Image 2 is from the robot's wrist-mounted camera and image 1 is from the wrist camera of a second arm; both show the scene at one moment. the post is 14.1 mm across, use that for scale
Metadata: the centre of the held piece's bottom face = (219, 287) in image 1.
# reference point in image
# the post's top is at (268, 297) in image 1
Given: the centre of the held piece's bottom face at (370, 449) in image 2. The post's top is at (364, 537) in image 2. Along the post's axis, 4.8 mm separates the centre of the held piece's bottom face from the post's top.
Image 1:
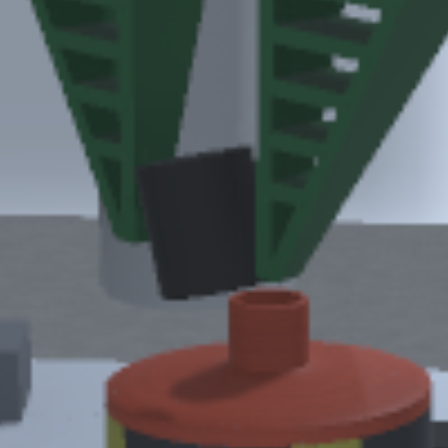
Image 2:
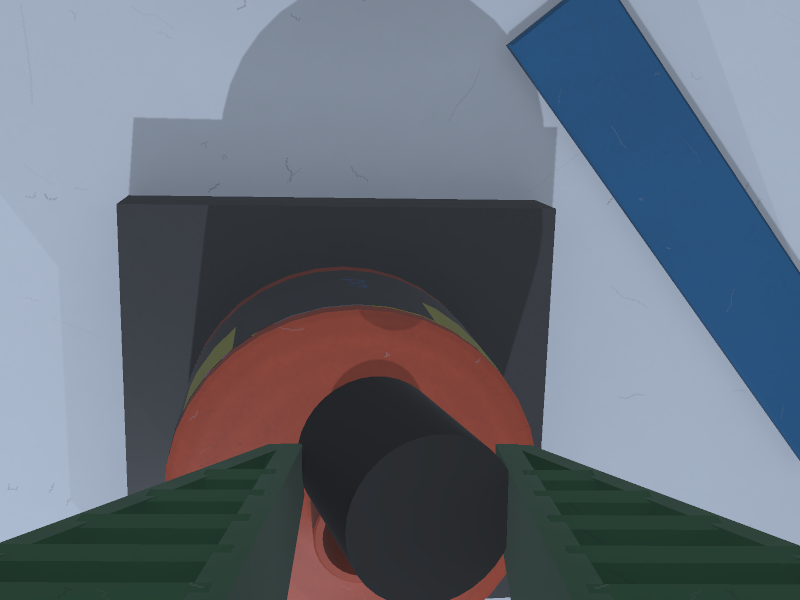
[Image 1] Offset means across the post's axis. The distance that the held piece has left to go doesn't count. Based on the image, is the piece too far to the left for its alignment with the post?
Yes

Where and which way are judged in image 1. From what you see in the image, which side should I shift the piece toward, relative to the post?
The right

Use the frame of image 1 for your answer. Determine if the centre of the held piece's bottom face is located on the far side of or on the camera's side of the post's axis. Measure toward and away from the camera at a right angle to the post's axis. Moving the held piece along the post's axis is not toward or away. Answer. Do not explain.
Camera's side

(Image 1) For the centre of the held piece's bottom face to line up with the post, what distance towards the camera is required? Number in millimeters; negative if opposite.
-12.1

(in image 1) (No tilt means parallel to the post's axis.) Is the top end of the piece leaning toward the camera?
No

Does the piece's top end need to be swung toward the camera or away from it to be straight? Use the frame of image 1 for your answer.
The top end needs to be swung toward the camera.

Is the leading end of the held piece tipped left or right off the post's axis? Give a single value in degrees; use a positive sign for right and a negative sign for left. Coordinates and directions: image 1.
+10

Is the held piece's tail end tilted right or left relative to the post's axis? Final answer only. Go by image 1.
Left
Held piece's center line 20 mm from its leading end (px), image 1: (196, 170)
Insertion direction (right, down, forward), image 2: [-0.13, -0.21, 0.97]
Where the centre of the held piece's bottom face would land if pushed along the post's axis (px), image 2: (367, 436)
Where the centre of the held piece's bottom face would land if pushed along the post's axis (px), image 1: (219, 315)

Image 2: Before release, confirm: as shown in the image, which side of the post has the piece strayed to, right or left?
Right

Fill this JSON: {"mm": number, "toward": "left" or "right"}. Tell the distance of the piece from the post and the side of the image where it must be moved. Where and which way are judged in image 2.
{"mm": 3.4, "toward": "left"}
